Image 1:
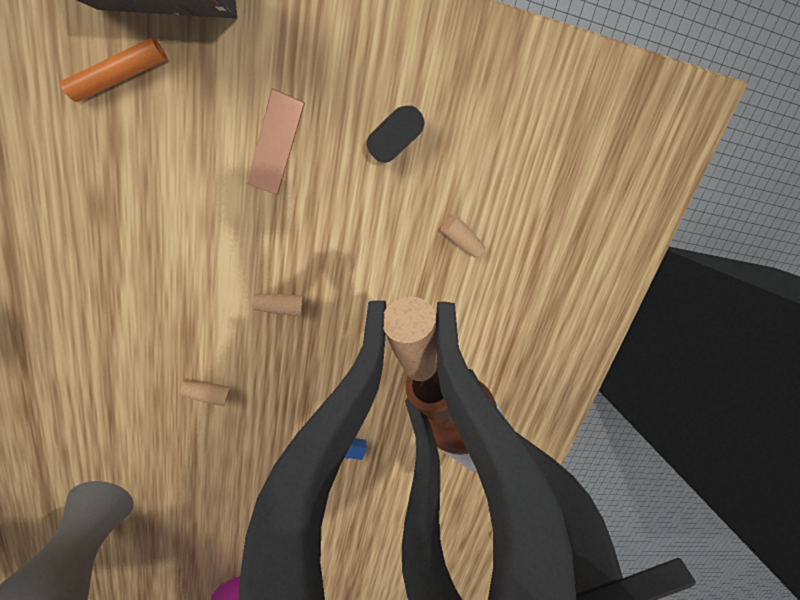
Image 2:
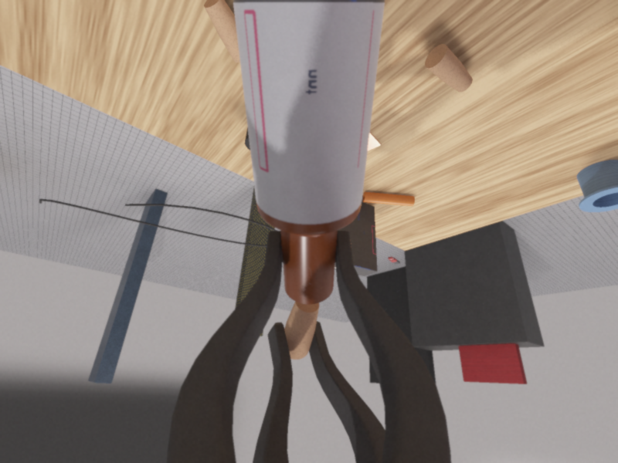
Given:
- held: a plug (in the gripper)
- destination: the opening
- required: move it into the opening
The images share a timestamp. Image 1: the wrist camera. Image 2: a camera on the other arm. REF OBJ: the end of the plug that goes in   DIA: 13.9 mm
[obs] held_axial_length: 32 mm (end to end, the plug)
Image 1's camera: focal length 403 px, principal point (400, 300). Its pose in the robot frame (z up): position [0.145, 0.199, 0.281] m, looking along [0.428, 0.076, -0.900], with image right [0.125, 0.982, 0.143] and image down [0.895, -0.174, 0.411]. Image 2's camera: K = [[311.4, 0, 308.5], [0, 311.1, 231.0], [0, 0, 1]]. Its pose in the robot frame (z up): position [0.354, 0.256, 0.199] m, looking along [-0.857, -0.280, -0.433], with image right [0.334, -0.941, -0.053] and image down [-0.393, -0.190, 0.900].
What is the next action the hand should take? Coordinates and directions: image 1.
Swing the plug's tail end 11.7° to the left and 2.2° toward the bottom of the picture, pivoting on its tip. Move the plug 1.8 mm toward the bottom of the picture. Then slide it straight in.
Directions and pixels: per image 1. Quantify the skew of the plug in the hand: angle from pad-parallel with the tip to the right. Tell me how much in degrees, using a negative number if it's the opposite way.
7.9
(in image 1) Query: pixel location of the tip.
(420, 366)
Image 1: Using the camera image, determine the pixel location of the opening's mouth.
(431, 383)
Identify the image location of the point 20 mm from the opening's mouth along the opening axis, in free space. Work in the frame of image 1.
(413, 363)
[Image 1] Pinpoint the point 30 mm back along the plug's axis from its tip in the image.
(409, 321)
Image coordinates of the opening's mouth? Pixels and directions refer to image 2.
(309, 285)
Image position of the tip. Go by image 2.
(307, 302)
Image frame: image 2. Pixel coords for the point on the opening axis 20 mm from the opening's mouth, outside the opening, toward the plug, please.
(309, 316)
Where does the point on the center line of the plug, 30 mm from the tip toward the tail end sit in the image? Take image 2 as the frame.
(295, 344)
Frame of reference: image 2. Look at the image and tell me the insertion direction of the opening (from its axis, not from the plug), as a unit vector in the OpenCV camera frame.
[0.00, -0.81, -0.59]
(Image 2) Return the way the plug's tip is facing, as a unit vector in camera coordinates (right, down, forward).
[0.21, -0.81, -0.55]
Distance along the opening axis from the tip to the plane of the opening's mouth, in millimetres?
12.7 mm
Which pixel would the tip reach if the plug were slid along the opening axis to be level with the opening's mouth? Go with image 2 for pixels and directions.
(307, 282)
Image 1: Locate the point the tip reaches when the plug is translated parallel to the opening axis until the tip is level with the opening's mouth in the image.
(431, 378)
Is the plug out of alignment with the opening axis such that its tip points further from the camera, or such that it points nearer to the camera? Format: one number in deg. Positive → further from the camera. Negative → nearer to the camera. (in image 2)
1.5
